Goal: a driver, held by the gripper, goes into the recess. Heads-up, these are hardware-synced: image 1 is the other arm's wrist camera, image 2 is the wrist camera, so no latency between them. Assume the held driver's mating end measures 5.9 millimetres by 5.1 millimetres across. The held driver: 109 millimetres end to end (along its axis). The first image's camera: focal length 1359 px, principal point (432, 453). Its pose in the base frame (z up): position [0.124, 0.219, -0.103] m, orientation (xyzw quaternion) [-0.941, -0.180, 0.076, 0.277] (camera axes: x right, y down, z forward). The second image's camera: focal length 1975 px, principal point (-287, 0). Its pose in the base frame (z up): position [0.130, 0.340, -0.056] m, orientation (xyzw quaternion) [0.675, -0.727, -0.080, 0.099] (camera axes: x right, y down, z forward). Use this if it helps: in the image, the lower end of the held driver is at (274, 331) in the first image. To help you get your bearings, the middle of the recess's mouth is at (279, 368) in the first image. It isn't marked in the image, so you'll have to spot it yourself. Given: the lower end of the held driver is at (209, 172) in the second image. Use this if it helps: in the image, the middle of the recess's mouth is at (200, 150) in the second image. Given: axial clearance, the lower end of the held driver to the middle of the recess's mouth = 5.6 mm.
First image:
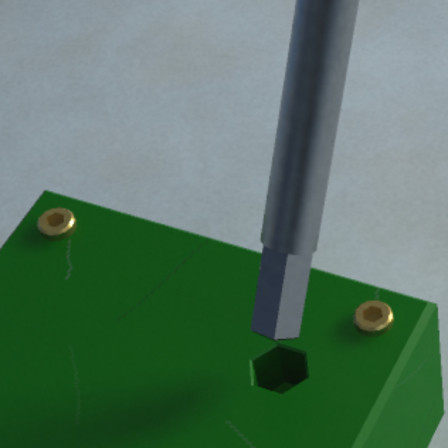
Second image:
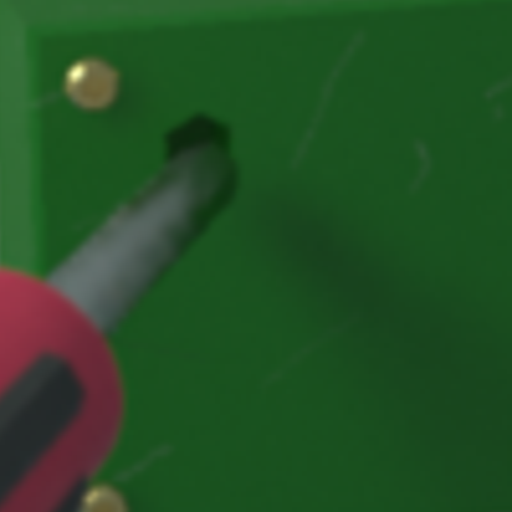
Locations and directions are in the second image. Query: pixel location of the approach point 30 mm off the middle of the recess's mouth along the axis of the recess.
(311, 280)
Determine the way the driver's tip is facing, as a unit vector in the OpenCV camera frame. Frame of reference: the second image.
[0.49, -0.21, 0.84]
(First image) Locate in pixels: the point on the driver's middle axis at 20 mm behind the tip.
(303, 151)
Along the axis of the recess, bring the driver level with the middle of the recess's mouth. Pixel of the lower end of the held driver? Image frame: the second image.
(191, 152)
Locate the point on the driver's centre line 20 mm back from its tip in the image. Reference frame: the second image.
(138, 246)
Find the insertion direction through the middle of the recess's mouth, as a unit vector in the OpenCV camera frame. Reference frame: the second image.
[-0.04, -0.25, 0.97]
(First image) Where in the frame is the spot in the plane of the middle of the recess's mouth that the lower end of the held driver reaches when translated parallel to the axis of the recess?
(281, 362)
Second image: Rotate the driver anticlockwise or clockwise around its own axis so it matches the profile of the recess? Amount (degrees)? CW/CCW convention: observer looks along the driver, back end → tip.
6.1° anticlockwise
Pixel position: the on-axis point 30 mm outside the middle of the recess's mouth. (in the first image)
(234, 172)
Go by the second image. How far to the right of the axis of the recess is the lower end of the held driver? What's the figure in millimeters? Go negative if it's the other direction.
-1
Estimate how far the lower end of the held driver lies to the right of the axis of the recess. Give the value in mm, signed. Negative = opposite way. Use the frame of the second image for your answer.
-1
